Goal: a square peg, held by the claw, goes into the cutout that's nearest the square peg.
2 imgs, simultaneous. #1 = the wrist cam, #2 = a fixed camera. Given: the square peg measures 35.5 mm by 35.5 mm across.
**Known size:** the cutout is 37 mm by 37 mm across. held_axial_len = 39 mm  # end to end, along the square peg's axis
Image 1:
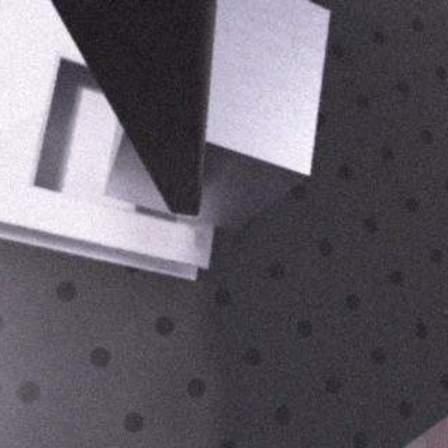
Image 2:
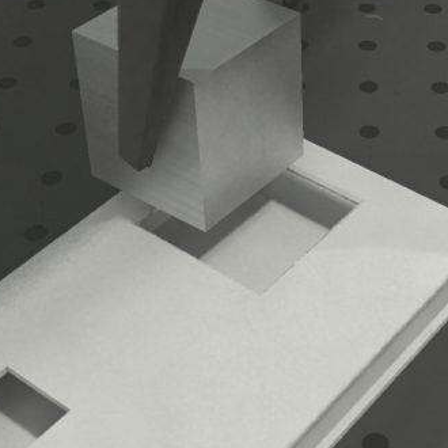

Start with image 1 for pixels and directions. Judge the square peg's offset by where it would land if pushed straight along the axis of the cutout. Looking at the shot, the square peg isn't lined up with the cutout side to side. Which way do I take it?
Left
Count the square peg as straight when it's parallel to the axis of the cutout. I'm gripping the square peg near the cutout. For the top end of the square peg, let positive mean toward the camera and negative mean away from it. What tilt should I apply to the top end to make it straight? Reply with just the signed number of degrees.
-2.0
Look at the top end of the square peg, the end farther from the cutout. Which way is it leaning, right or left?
Right
